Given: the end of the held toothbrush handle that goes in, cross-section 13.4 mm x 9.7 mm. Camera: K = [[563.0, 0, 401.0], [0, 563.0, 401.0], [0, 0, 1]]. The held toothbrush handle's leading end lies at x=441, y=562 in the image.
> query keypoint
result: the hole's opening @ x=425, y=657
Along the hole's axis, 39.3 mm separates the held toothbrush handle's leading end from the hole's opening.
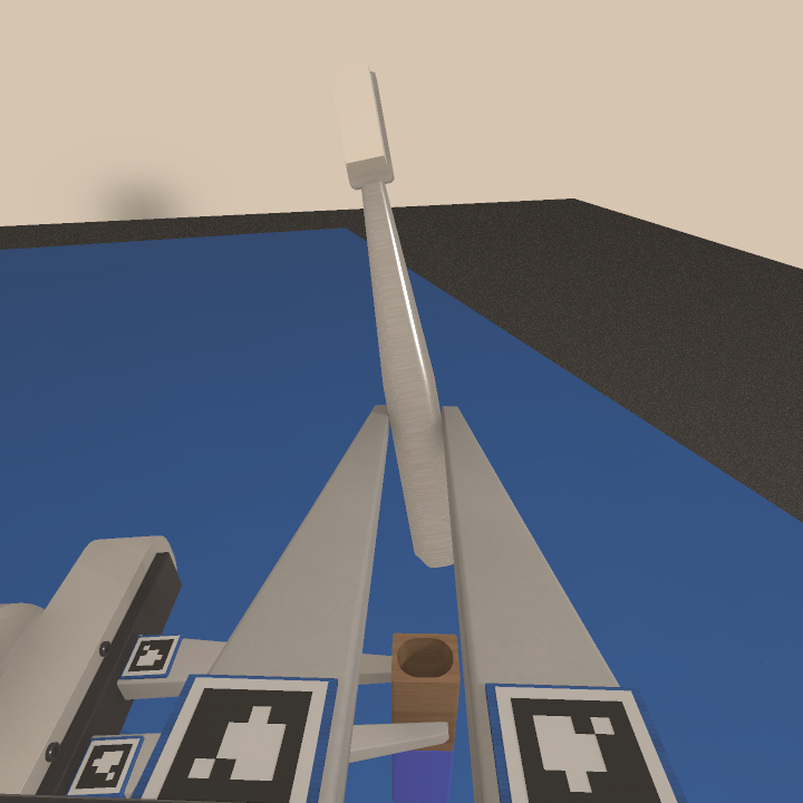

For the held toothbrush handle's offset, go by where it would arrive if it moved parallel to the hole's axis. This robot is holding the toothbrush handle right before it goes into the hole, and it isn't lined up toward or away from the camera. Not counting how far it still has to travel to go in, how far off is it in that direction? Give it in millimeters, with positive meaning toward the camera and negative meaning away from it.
-0.9 mm
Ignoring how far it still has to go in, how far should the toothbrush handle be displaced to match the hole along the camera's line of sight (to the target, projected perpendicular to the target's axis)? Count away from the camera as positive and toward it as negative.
-0.9 mm
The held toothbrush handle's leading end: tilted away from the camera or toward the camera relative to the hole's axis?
Toward
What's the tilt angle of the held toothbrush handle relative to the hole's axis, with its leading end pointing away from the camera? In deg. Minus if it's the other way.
-24
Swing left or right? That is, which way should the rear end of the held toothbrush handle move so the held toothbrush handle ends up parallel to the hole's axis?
Right
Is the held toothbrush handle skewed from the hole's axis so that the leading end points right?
Yes
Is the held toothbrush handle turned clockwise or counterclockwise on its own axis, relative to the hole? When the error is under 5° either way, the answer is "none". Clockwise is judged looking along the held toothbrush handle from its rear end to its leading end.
none
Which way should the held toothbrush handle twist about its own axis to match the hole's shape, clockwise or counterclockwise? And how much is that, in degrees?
1° counterclockwise
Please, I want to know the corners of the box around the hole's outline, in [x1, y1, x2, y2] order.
[397, 637, 453, 677]
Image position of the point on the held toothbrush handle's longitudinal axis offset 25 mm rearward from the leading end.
x=425, y=471
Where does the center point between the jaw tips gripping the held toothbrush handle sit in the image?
x=416, y=412
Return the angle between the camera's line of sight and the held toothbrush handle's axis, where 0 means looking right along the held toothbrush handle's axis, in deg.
68
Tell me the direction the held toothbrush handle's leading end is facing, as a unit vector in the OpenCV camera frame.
[0.18, 0.98, 0.10]
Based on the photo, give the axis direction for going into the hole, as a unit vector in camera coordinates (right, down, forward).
[0.00, 0.86, 0.51]
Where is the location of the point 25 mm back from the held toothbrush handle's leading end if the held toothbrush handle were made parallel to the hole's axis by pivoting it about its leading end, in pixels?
x=445, y=489
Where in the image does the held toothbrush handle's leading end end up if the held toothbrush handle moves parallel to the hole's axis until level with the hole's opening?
x=436, y=655
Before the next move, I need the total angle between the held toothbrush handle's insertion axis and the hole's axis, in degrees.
27
